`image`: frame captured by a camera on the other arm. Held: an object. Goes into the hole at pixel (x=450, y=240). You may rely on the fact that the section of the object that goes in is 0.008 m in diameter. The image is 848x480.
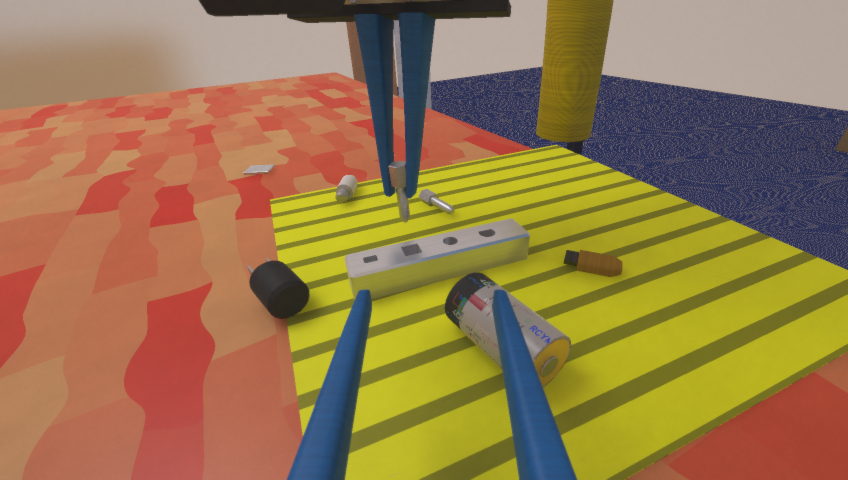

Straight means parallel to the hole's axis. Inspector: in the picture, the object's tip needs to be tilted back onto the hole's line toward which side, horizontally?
Left

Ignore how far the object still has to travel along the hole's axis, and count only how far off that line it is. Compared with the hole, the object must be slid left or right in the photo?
Right

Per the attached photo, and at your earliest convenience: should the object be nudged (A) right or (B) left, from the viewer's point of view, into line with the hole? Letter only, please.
A

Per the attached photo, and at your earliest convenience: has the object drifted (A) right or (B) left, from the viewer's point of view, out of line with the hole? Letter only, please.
B

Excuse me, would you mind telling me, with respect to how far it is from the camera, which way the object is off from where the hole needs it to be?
Too far from the camera

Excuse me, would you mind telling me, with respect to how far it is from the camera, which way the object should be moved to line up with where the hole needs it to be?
Nearer the camera

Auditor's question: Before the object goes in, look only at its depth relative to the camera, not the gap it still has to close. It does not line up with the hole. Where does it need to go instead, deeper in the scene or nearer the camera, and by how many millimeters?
Nearer the camera, 24.8 mm
